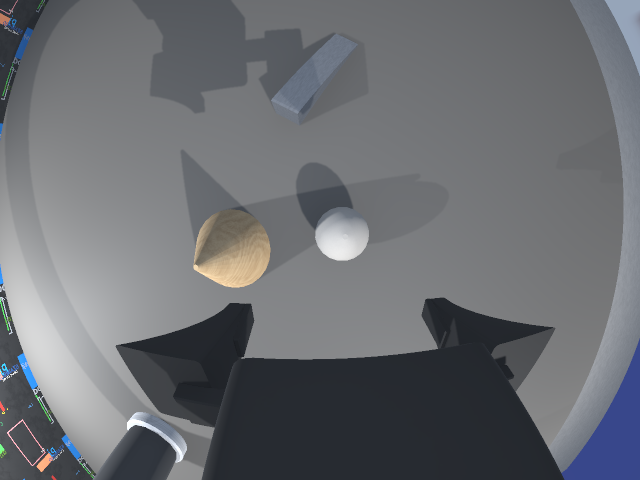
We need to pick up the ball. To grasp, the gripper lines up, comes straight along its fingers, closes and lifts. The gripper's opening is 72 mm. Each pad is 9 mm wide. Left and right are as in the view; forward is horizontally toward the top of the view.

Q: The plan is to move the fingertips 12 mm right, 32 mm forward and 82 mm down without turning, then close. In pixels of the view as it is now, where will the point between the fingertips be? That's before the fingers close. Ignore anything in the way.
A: (347, 222)

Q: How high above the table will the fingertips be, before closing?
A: 23 mm

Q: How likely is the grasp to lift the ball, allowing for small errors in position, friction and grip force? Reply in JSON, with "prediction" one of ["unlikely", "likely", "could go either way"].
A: {"prediction": "likely"}

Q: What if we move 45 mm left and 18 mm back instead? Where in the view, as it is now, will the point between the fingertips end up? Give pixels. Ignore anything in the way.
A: (237, 346)

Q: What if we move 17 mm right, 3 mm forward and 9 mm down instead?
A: (375, 295)
